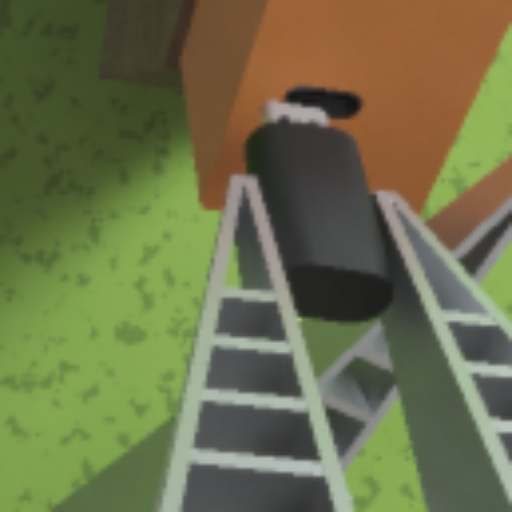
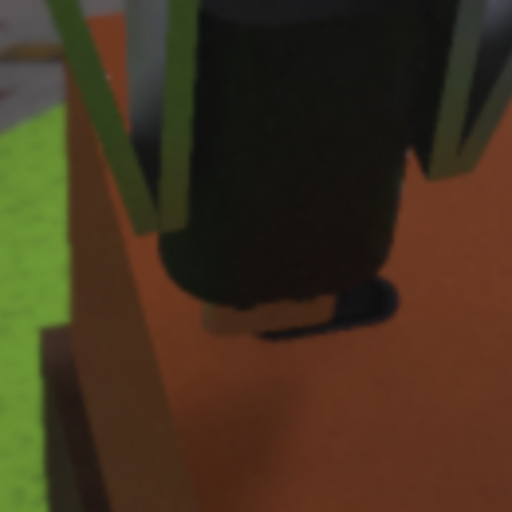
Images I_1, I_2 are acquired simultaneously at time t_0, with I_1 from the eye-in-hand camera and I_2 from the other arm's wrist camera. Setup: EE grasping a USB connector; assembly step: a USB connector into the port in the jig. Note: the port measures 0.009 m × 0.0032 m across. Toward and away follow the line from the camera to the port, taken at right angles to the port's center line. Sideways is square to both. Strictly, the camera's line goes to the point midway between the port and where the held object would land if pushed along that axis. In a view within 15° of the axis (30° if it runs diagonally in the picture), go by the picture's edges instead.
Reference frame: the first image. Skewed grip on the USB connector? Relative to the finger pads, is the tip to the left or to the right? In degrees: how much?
0°
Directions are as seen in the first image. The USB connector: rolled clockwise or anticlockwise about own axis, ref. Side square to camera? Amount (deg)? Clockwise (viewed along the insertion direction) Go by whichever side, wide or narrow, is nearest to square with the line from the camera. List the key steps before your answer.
Across its tip, its midline runs from (260, 106) to (324, 116)
Square to the camera, that would run from (259, 118) to (325, 104)
So it's rolled about 27° clockwise
Final answer: 27° clockwise
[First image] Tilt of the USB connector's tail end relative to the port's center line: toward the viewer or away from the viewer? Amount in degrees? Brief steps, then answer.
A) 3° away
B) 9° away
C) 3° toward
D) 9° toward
If it were straight, the USB connector would be seen about 37° from end-on
It's seen about 40° from end-on
Its tail end leans 40 - 37 = 3° away from the viewer, so its tip points toward the viewer
Final answer: A
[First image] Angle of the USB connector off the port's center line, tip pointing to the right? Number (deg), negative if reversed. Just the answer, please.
+1
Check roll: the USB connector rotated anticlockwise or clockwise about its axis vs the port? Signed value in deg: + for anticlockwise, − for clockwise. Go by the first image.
-1
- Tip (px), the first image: (292, 111)
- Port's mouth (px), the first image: (322, 102)
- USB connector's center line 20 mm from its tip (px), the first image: (315, 222)
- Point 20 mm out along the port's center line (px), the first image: (351, 205)
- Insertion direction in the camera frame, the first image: [0.05, -0.63, 0.78]
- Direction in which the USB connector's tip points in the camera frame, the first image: [0.05, -0.67, 0.74]
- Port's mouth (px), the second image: (320, 306)
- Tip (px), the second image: (267, 316)
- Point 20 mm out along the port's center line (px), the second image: (345, 83)
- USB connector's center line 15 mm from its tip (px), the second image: (285, 161)
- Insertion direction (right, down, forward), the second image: [-0.10, 0.64, 0.76]
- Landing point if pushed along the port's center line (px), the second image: (266, 330)
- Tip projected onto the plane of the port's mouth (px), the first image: (291, 105)
